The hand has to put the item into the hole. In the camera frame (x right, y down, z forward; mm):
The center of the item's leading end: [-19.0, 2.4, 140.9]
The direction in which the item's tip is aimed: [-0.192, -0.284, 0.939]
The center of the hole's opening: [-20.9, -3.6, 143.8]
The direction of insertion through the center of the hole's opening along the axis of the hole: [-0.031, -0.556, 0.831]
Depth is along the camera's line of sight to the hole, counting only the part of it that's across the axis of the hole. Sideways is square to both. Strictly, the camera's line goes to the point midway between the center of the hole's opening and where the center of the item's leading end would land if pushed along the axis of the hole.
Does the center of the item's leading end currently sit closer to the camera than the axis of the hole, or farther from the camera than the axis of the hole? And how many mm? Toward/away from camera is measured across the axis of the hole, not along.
Farther, 3.0 mm

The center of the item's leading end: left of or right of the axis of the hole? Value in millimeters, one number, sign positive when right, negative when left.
+2.3

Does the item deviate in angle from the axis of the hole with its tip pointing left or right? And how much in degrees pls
Left, 6 degrees

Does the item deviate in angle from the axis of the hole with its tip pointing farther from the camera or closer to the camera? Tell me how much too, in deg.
Farther, 18 degrees
